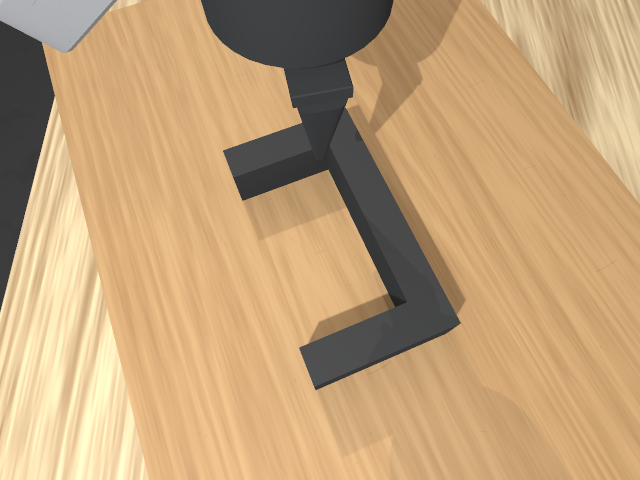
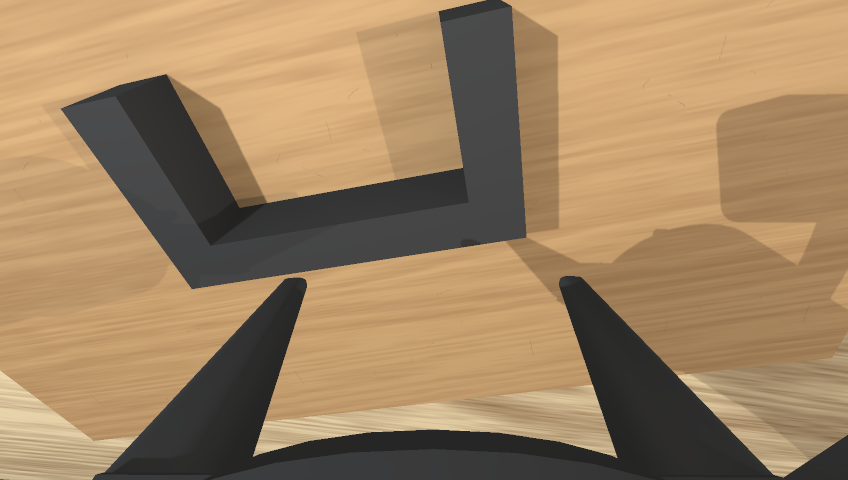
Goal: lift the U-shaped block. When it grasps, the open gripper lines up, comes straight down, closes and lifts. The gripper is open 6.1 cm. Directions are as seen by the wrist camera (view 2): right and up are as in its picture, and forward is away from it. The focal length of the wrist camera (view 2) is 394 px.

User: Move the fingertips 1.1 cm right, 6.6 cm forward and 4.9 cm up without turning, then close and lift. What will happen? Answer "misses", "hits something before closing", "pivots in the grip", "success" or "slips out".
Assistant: success
